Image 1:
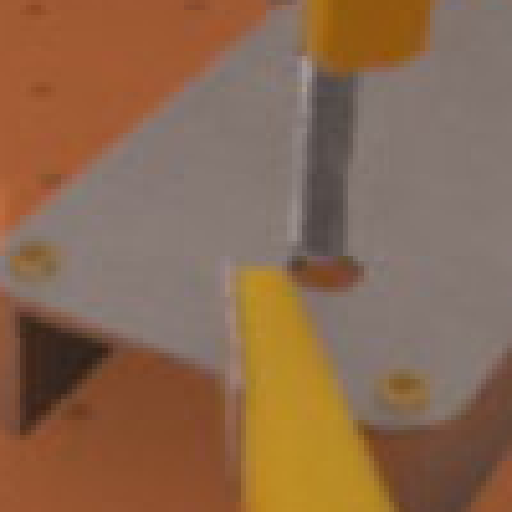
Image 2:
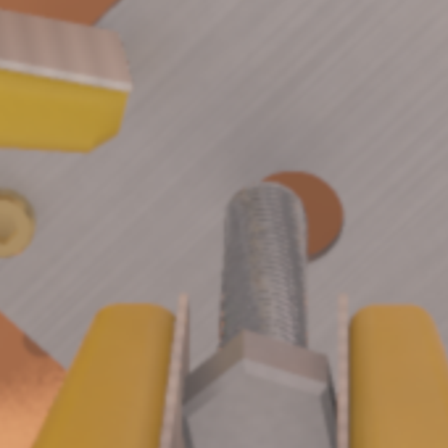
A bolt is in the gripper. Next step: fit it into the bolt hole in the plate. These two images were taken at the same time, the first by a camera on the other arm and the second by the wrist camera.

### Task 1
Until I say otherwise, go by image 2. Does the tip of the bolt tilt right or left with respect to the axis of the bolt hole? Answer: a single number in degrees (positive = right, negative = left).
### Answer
-1
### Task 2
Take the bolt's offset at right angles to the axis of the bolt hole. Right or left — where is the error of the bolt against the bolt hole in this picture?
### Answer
Left
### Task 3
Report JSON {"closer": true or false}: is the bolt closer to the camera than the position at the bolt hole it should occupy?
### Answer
{"closer": true}
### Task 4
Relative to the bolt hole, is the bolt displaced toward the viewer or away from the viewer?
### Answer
Toward the viewer
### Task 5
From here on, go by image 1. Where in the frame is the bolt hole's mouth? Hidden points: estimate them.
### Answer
(324, 270)
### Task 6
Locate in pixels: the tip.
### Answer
(316, 245)
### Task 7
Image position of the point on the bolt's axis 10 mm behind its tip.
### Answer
(322, 157)
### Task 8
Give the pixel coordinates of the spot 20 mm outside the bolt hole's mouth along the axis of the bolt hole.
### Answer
(339, 96)
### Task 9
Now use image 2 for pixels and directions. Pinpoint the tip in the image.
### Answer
(265, 218)
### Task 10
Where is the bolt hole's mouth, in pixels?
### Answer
(292, 218)
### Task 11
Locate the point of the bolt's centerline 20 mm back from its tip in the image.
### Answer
(263, 335)
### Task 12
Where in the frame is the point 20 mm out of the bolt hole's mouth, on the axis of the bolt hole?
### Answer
(287, 333)
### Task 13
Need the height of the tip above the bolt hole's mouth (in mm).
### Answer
4.4
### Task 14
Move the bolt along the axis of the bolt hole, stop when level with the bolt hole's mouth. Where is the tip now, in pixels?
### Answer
(267, 194)
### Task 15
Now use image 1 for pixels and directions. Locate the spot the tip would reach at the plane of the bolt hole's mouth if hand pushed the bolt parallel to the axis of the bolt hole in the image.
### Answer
(313, 282)
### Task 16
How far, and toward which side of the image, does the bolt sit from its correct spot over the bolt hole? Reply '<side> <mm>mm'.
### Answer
left 1.1mm
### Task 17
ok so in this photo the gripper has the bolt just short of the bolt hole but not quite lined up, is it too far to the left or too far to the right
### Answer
too far to the left
